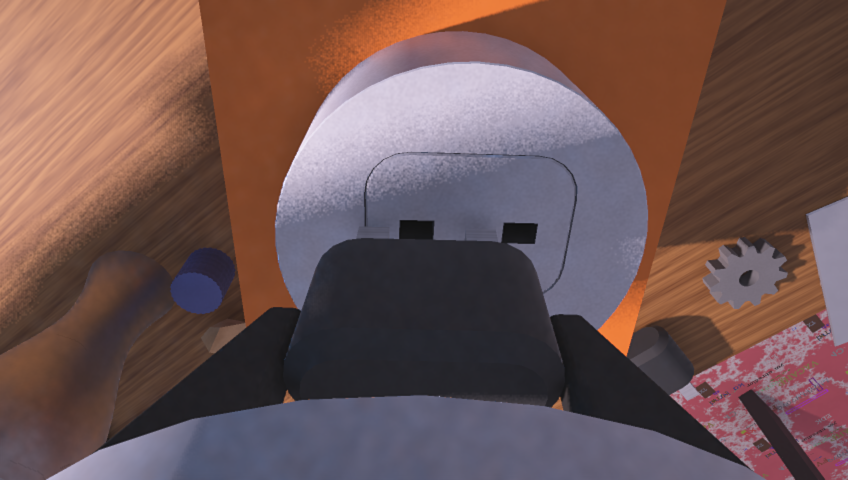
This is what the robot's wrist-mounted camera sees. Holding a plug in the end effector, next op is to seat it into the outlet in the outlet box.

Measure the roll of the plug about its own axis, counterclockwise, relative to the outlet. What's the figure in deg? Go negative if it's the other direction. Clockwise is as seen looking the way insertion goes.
1
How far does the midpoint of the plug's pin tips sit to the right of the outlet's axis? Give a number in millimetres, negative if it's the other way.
-8.7
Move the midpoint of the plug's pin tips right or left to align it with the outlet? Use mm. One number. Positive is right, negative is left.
8.7
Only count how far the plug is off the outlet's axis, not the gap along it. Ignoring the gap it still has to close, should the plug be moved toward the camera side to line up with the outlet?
No
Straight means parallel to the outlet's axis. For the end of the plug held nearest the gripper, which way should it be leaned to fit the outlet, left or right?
right
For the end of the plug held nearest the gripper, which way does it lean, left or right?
left
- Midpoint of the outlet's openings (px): (468, 232)
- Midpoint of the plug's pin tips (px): (427, 235)
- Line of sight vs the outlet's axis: 29 degrees
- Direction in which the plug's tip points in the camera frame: [0.01, -0.50, 0.87]
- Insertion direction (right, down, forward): [-0.02, -0.49, 0.87]
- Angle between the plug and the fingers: 0 degrees
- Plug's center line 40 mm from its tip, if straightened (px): (434, 366)
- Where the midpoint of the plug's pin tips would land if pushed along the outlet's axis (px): (427, 231)
